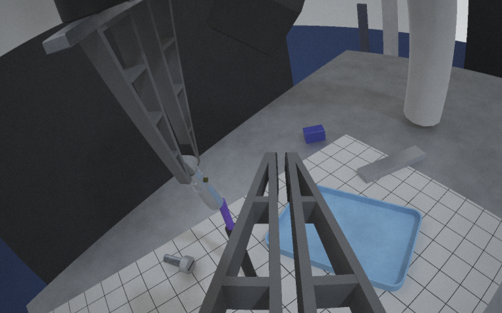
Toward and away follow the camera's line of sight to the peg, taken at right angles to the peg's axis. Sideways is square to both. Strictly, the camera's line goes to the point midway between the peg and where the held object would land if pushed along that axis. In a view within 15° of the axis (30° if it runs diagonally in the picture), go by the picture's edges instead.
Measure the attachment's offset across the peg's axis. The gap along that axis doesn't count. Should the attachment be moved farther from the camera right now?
Yes

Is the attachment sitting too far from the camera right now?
No

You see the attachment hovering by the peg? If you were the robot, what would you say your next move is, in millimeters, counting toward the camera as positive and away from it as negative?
-3.0 mm

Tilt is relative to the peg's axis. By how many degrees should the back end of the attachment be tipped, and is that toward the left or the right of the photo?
7°, toward the right.

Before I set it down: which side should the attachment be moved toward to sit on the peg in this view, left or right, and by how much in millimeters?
Right, 5.1 millimeters

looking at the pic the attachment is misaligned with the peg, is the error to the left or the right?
to the left

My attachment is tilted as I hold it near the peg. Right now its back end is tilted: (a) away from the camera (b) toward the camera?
b

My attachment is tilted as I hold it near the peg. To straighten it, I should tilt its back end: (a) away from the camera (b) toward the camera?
a

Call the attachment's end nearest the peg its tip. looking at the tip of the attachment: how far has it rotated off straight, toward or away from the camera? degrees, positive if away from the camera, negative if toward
+24°
